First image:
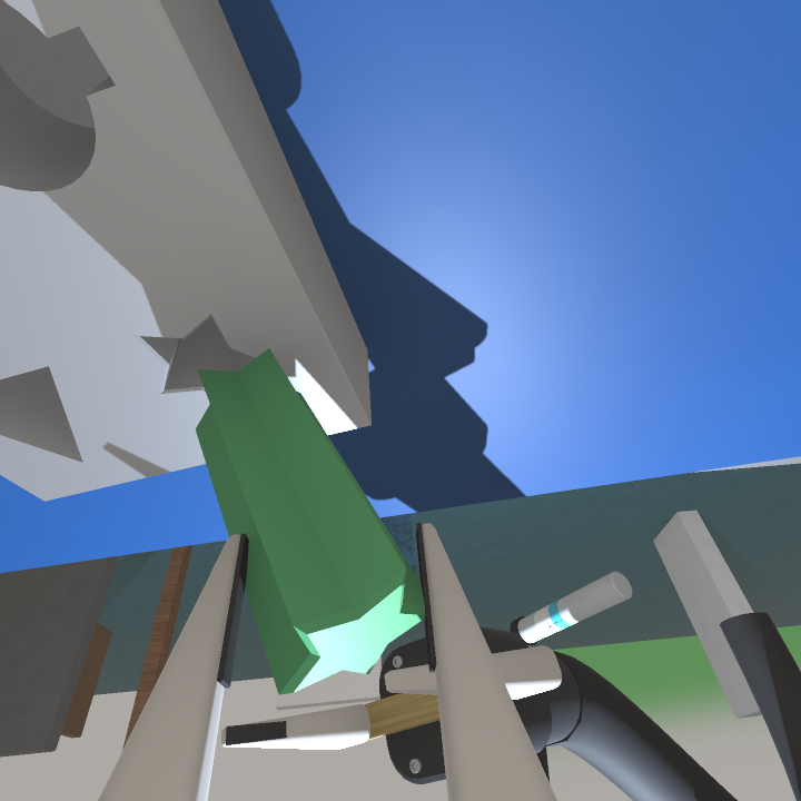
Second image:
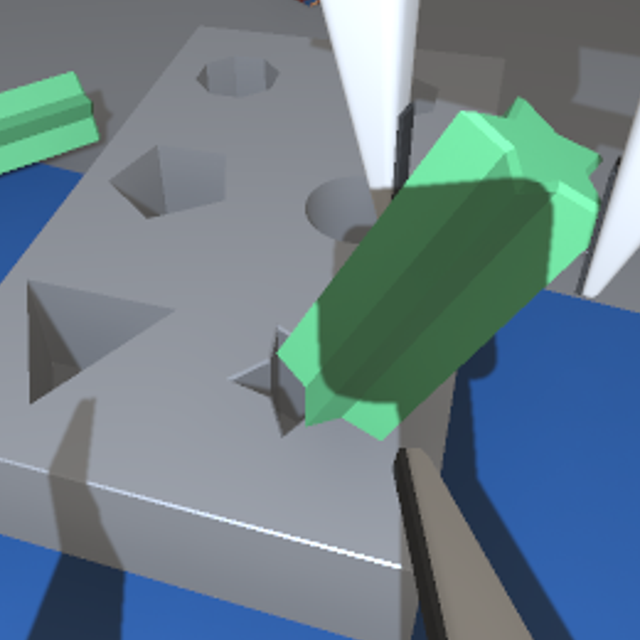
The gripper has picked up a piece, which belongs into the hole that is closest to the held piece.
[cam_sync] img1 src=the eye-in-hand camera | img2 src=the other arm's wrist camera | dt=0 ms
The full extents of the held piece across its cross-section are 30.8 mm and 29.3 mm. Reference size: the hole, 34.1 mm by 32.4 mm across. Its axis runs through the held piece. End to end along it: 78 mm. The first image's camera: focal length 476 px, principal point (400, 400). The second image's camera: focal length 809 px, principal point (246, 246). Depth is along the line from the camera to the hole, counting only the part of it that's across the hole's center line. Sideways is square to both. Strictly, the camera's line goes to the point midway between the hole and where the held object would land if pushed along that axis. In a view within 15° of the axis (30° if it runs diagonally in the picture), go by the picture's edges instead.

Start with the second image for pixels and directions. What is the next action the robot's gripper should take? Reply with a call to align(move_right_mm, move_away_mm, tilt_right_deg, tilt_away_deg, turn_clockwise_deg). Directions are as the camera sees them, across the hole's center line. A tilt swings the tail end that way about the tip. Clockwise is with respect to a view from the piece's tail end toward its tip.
align(-7.9, 9.3, -25, 3, -15)
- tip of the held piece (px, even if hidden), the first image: (245, 394)
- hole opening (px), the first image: (204, 365)
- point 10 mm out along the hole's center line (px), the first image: (197, 390)
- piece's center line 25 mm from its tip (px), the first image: (270, 448)
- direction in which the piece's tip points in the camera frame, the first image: [-0.48, -0.54, 0.69]
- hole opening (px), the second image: (302, 376)
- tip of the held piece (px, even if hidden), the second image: (335, 386)
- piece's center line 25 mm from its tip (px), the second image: (388, 326)
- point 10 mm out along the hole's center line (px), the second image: (302, 350)
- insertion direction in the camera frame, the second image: [0.04, 0.75, 0.66]
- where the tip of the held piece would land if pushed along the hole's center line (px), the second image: (334, 407)
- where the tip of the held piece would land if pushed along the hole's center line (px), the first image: (248, 374)
